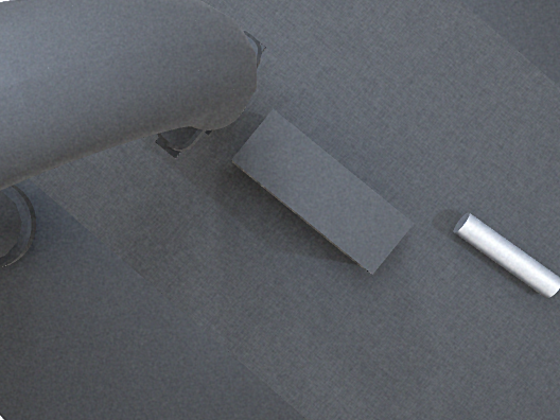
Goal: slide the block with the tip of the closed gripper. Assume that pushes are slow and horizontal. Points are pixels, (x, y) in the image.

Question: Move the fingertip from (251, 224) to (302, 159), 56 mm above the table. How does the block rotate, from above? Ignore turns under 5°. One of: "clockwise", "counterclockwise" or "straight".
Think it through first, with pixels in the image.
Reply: In the image, it goes mostly up.
The center of mass is at (318, 191).
The push's line passes left of the center of mass.
Pushing up, left of the center of mass, turns it clockwise.
Answer: clockwise
